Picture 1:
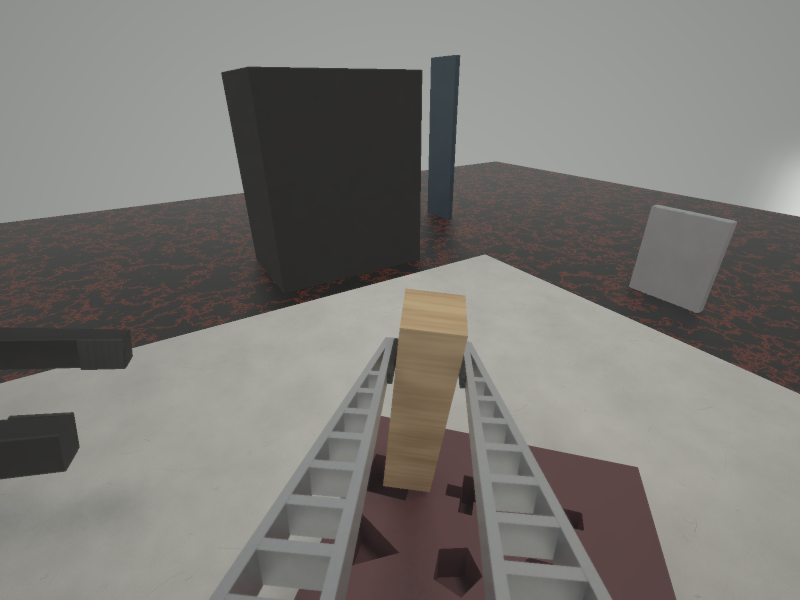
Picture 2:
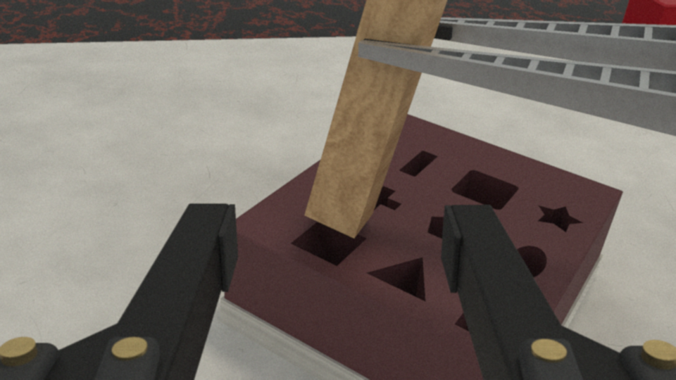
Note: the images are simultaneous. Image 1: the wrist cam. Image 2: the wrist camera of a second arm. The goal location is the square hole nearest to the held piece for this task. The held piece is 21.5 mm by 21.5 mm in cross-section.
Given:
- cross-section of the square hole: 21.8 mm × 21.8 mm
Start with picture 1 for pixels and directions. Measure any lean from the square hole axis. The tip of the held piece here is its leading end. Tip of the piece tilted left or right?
Left
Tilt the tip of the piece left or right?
Right
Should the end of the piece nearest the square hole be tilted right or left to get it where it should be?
right
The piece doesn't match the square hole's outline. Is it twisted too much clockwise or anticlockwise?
anticlockwise
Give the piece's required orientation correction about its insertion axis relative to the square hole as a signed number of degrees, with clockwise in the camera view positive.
11°
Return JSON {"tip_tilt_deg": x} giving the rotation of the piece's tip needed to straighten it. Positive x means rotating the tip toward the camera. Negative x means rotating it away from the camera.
{"tip_tilt_deg": 9}
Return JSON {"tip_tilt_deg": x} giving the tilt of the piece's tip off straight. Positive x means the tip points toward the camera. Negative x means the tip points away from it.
{"tip_tilt_deg": -9}
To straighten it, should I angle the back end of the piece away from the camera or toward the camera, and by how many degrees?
Away from the camera, 9 degrees
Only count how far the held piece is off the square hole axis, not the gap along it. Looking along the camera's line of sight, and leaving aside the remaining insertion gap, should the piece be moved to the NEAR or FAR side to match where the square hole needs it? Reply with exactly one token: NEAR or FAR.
FAR
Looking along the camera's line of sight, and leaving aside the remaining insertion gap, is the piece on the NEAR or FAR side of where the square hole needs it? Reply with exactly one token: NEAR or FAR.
NEAR
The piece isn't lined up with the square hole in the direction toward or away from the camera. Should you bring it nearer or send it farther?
Farther
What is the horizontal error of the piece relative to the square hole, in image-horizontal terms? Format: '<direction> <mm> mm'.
right 9 mm
